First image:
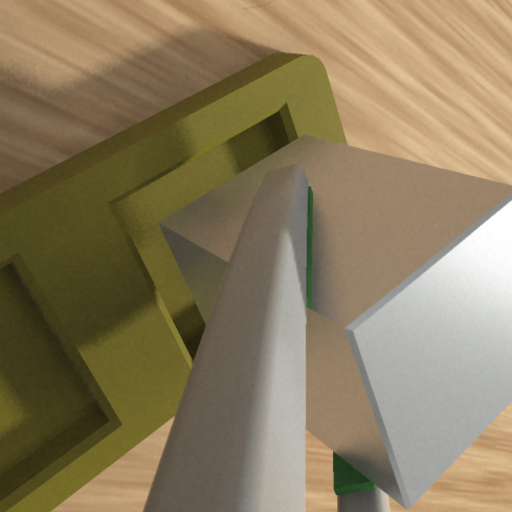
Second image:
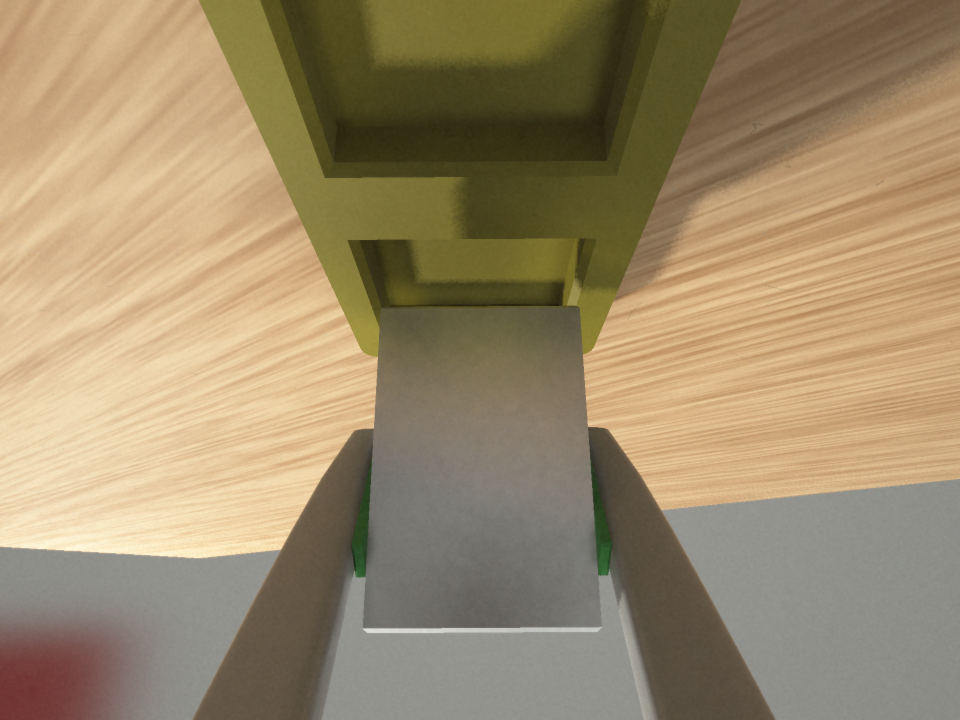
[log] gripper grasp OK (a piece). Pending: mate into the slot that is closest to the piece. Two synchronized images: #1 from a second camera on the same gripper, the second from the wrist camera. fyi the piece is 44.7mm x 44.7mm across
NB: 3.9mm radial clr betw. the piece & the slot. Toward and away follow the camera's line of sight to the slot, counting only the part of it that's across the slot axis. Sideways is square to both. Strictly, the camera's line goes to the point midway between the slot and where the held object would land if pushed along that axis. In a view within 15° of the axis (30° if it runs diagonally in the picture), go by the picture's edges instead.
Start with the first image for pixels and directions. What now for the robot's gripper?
It's lined up and straight, so guide it straight in.
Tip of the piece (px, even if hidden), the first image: [262, 248]
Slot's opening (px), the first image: [239, 237]
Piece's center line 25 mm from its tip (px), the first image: [321, 278]
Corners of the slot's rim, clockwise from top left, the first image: [117, 205], [283, 111], [333, 261], [195, 363]
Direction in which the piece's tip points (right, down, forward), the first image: [-0.62, -0.22, 0.76]
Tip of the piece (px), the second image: [480, 343]
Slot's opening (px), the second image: [473, 296]
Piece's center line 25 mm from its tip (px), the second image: [481, 438]
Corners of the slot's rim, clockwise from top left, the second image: [357, 244], [586, 243], [560, 334], [388, 336]
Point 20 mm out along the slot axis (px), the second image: [473, 366]
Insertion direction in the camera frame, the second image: [-0.01, -0.93, 0.36]
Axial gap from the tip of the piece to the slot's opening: 14.1 mm
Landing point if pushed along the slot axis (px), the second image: [480, 294]
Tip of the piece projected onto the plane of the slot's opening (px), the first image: [234, 234]
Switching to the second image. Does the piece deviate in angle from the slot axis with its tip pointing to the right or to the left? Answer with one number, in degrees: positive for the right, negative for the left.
0
